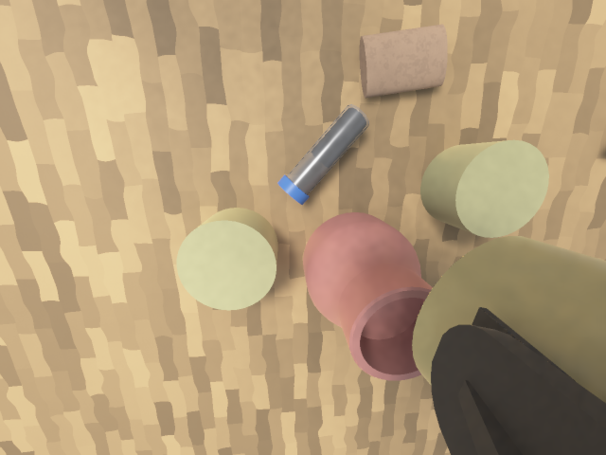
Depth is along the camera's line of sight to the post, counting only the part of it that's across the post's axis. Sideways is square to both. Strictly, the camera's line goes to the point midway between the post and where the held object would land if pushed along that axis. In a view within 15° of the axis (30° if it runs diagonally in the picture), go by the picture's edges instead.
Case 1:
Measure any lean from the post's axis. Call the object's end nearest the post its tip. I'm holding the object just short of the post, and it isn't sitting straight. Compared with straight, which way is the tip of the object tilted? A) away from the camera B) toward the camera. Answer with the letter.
B

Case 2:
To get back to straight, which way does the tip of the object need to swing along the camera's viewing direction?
Away from the camera

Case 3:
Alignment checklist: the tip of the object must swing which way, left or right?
right

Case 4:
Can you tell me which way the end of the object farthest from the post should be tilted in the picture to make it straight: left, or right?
Left

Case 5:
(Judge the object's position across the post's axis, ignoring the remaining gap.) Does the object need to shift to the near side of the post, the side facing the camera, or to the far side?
far

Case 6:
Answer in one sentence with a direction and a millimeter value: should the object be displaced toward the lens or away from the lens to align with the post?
It should be displaced 6 mm away from the lens.

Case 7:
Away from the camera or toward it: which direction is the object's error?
Toward the camera.

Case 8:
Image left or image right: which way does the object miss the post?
Image right

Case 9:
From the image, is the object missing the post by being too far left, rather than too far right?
No
